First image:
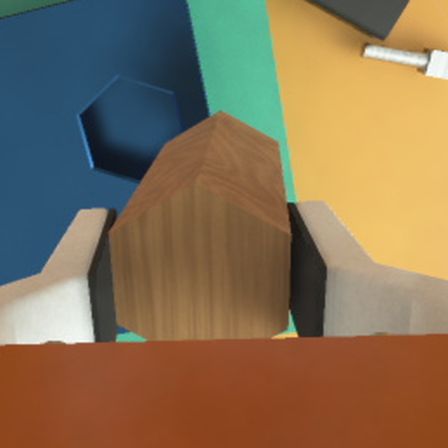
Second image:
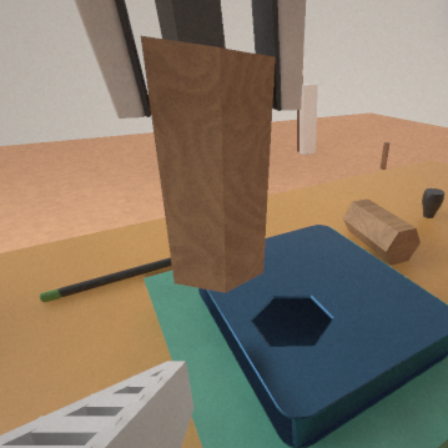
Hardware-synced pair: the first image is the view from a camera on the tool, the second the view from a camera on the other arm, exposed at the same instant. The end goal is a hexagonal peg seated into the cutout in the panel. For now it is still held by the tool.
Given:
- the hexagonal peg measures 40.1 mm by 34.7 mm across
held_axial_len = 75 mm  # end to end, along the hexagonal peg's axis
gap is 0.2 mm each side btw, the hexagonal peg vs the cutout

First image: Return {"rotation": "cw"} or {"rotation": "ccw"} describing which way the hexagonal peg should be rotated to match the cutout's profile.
{"rotation": "ccw"}
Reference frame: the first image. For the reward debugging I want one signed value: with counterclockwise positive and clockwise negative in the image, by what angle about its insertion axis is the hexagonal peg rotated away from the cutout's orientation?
-10.0°
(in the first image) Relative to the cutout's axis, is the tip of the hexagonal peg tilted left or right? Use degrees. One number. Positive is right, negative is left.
6.2
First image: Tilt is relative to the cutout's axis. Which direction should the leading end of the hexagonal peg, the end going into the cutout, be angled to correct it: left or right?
left
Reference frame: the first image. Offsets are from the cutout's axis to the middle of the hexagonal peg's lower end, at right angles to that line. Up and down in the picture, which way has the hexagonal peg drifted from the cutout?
Down
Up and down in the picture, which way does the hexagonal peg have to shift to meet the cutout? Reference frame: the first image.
Up
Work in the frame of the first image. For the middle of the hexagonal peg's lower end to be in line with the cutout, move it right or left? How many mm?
31.5 mm left
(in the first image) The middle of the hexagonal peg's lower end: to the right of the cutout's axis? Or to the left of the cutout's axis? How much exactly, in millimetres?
31.5 mm right
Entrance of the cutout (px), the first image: (131, 132)
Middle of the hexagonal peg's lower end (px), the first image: (221, 174)
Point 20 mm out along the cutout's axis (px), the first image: (126, 145)
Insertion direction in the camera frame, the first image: [0.04, -0.37, 0.93]
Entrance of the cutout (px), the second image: (292, 318)
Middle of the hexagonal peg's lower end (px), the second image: (217, 264)
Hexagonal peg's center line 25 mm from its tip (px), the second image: (214, 209)
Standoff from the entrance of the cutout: 36.2 mm
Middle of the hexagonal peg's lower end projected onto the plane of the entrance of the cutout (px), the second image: (228, 326)
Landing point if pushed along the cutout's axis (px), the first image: (216, 145)
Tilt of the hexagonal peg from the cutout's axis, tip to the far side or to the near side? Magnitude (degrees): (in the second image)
0.2 degrees to the near side
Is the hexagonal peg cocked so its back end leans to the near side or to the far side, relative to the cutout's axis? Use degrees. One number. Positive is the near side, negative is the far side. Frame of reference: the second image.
-0.2
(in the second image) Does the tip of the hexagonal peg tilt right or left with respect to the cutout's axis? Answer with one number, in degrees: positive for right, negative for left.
-6.2
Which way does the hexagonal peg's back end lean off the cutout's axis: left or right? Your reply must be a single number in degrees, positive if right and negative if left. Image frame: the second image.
6.2
